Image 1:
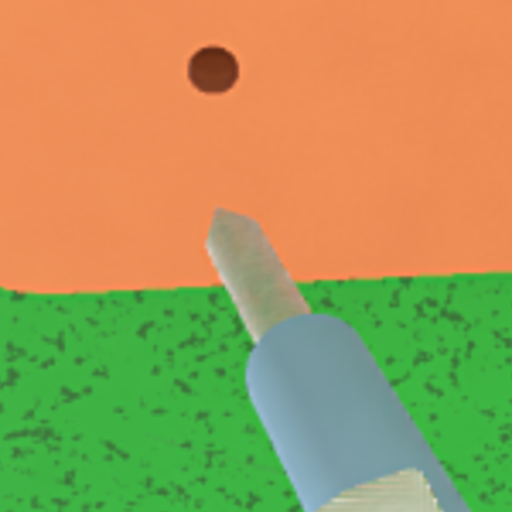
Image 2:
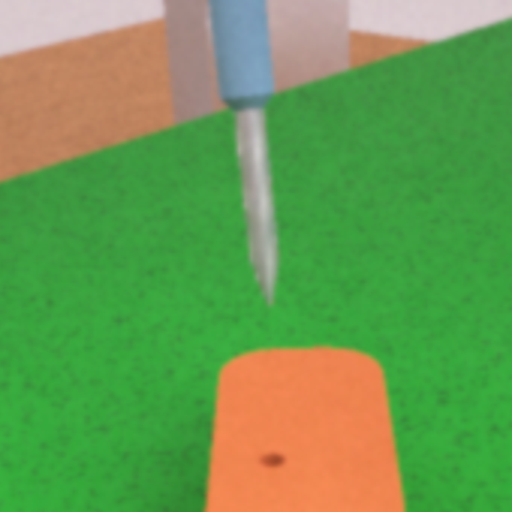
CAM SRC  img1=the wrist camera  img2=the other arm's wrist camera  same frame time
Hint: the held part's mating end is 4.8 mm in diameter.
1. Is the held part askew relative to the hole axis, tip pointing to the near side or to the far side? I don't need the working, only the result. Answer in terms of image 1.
Far side
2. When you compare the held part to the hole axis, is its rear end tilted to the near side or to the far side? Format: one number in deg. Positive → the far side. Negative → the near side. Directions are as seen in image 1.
-5
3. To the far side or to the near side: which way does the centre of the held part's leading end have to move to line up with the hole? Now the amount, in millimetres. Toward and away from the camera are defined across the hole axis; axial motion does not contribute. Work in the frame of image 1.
0.5 mm to the near side
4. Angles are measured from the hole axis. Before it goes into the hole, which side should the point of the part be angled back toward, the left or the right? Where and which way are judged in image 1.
It should be angled back toward the right.
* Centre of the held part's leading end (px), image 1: (218, 211)
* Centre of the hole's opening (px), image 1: (213, 70)
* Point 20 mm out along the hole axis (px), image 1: (214, 153)
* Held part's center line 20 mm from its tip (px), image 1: (269, 302)
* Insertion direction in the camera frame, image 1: [-0.08, -0.50, 0.86]
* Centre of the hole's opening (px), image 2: (272, 460)
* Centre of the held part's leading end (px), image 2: (269, 305)
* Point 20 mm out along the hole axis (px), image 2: (268, 363)
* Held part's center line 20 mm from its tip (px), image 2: (256, 180)
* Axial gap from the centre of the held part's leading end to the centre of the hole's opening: 30.7 mm
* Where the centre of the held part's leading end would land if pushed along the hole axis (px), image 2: (275, 459)
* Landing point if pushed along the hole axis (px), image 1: (215, 75)
